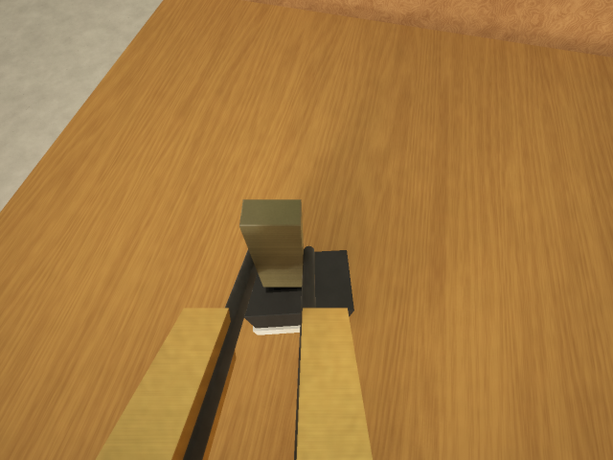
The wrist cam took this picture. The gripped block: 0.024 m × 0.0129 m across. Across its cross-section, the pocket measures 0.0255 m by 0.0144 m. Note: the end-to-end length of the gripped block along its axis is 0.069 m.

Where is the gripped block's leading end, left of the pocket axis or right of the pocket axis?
Left
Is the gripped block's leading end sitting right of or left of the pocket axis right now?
Left
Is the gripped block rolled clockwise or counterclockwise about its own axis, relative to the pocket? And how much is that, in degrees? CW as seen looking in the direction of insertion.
Clockwise, 4 deg
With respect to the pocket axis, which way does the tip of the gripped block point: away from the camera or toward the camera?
Toward
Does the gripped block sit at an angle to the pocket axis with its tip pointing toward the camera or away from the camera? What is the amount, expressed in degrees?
Toward, 5 deg
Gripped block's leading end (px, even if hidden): (284, 277)
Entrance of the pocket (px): (289, 277)
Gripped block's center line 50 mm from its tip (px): (275, 235)
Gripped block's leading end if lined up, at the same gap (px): (289, 276)
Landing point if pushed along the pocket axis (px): (284, 277)
